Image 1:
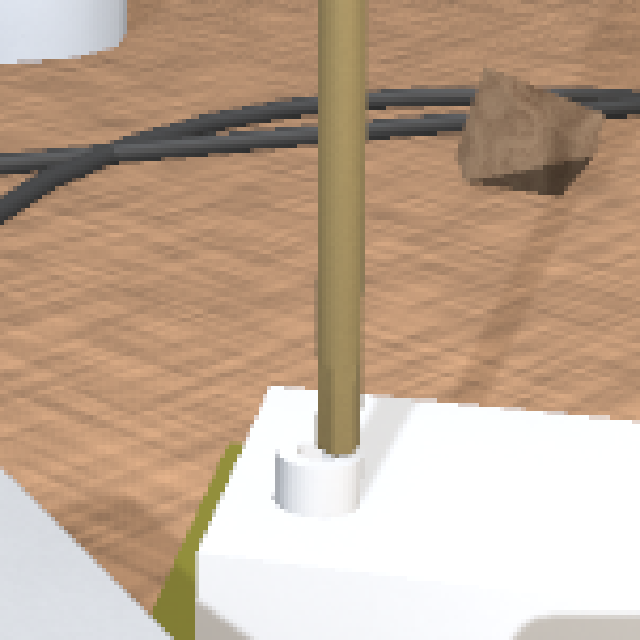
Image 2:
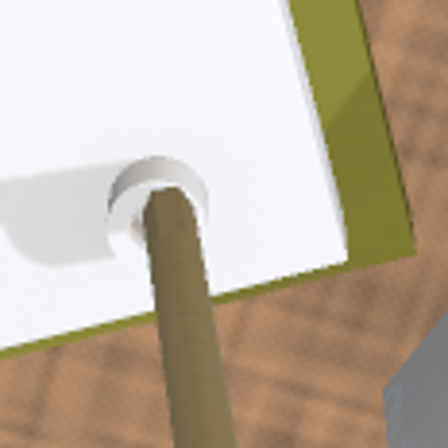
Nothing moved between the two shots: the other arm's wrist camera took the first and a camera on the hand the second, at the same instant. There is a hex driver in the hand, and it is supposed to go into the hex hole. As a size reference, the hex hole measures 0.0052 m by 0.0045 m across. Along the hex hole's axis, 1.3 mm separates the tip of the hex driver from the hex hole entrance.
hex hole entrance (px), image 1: [319, 450]
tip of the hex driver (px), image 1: [338, 447]
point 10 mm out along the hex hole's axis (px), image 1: [323, 359]
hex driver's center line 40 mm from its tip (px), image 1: [342, 66]
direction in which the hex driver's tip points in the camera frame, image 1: [0.04, 0.92, 0.39]
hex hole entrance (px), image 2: [157, 229]
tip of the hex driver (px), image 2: [167, 208]
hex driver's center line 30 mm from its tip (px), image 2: [193, 367]
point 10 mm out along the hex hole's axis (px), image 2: [153, 278]
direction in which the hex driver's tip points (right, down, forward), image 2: [-0.08, -0.56, 0.83]
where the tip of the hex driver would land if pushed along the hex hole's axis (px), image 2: [168, 202]
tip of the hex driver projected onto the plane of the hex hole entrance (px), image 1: [338, 459]
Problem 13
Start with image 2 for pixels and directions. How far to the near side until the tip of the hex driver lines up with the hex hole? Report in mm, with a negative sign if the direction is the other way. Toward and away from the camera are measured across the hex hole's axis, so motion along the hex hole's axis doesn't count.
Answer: -2.6
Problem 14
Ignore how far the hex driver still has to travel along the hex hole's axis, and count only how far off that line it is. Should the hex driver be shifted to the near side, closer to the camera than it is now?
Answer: No
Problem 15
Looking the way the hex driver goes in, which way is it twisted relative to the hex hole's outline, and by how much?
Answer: Clockwise, 10°
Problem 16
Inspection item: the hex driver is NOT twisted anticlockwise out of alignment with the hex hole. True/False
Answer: True
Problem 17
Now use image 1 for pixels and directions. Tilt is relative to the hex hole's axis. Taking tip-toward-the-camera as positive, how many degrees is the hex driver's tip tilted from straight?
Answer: -5 degrees
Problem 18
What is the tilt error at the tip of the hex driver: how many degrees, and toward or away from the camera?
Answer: 5° away from the camera
